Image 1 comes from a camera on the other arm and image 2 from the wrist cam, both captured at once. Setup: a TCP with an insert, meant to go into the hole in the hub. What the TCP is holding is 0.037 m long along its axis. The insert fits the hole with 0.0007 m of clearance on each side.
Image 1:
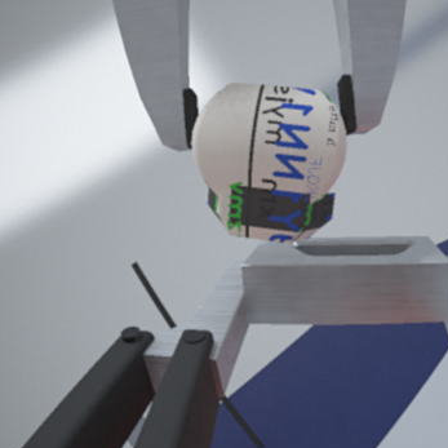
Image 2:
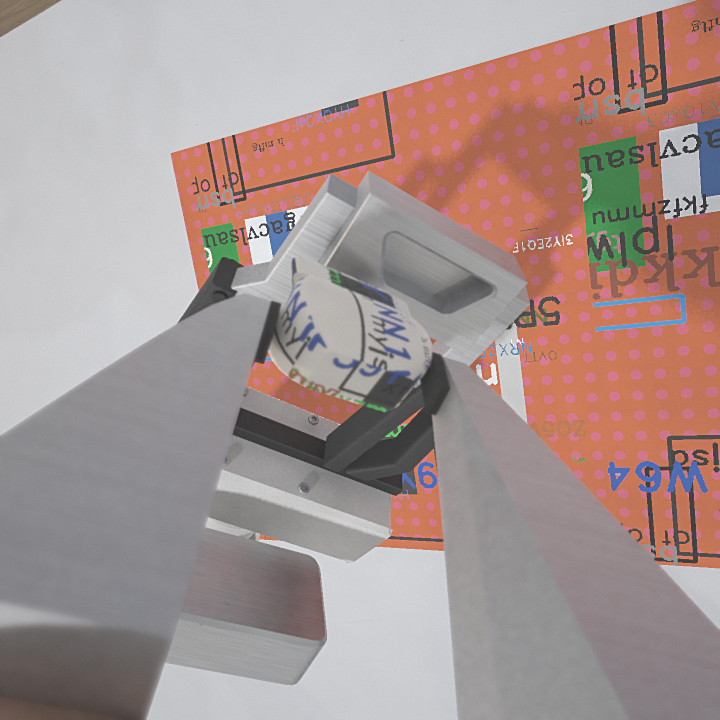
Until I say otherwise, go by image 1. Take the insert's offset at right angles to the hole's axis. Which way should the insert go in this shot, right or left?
It should go right.
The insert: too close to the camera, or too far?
Too close
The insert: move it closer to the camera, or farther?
Farther
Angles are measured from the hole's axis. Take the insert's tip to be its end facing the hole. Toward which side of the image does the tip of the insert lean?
Left
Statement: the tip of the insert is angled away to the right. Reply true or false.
false
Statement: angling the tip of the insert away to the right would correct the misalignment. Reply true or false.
true
